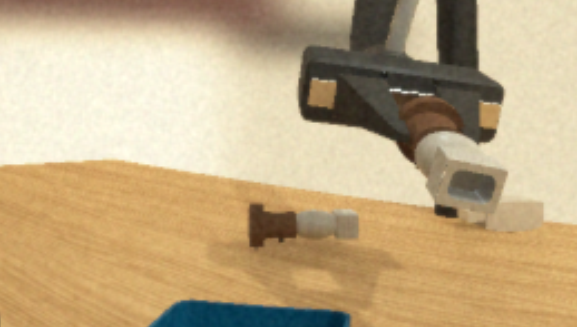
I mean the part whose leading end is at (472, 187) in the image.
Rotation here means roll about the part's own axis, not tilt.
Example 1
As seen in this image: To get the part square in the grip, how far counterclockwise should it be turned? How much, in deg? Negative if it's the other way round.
5
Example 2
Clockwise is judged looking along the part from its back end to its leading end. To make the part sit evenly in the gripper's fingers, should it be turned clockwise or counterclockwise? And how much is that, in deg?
Clockwise, 5 degrees
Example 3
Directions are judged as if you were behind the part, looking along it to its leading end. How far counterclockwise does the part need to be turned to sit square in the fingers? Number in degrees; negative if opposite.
-5
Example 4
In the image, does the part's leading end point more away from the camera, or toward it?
Toward
